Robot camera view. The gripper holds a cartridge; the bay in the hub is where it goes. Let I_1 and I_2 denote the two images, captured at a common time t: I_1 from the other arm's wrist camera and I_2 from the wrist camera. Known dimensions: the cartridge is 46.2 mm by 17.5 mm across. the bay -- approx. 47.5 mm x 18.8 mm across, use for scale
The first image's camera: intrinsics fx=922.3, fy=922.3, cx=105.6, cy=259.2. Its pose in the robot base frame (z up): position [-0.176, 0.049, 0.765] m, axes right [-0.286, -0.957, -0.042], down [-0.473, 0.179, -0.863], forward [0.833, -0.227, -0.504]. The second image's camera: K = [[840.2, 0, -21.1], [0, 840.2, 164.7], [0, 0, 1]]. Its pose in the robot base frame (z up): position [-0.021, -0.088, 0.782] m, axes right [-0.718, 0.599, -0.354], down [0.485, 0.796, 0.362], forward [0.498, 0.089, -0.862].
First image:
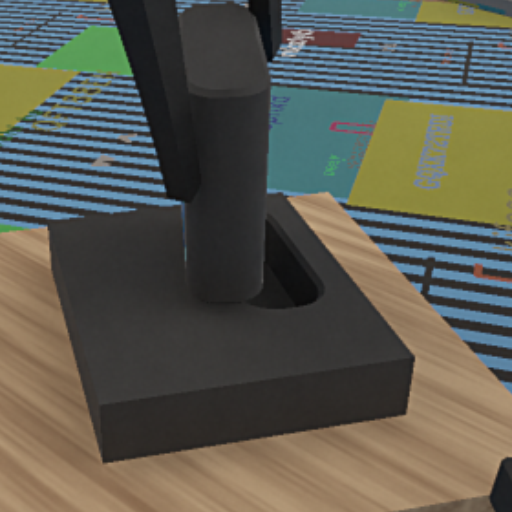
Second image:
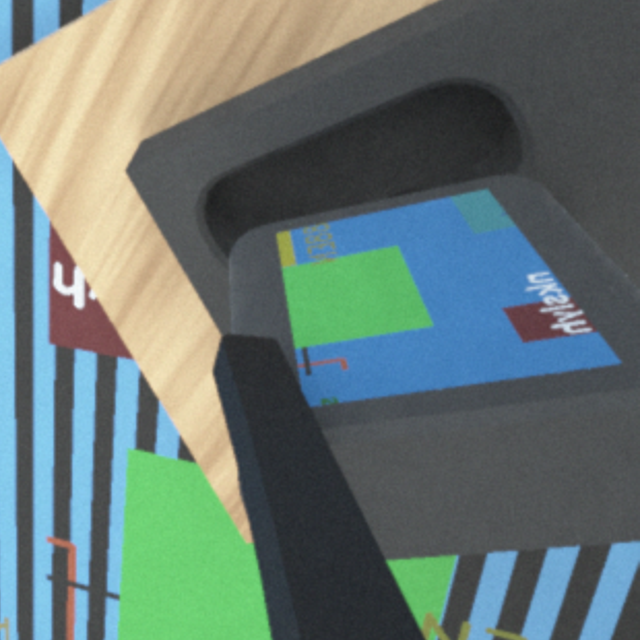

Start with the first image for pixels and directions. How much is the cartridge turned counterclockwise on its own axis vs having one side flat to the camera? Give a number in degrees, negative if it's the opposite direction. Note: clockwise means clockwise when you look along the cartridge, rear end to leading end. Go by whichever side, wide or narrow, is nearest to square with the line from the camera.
+4

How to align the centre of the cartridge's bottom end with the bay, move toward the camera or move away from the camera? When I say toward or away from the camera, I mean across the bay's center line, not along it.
Away

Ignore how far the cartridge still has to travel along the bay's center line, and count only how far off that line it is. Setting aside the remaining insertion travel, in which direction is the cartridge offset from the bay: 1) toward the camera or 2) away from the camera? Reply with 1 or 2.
1

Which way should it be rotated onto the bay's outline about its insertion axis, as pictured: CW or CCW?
CCW

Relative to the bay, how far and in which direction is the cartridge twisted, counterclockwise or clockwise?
It's twisted 13° clockwise.

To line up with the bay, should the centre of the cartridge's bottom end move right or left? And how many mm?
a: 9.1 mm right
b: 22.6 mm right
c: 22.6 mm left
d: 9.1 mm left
a

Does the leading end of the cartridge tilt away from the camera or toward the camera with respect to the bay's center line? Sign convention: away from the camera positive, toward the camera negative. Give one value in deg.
+6

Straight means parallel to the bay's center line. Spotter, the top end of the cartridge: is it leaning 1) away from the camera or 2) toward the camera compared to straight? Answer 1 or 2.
2

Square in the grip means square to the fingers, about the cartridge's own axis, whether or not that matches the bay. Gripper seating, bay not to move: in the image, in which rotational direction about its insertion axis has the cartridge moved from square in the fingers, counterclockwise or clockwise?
Counterclockwise

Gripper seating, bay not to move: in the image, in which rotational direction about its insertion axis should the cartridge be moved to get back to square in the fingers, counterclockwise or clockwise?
Clockwise
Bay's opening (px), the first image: (256, 253)
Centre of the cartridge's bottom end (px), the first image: (219, 246)
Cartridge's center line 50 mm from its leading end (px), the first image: (220, 54)
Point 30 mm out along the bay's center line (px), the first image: (261, 141)
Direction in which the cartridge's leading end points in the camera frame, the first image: [0.07, 0.80, 0.59]
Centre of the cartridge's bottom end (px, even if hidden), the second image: (384, 249)
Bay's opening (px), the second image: (351, 187)
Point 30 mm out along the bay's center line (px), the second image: (357, 279)
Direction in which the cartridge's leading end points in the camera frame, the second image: [0.25, -0.36, 0.90]
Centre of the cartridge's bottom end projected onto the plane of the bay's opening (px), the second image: (382, 238)
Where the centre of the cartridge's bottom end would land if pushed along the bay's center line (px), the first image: (219, 259)

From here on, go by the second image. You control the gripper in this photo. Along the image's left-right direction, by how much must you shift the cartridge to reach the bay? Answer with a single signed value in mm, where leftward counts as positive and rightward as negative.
+3.7 mm
